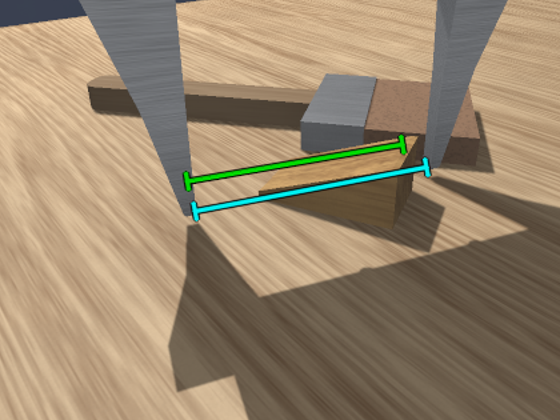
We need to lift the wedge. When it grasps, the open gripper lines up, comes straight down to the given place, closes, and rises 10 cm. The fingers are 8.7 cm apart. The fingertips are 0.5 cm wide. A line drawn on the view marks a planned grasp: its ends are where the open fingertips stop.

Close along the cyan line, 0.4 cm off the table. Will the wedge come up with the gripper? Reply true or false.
true
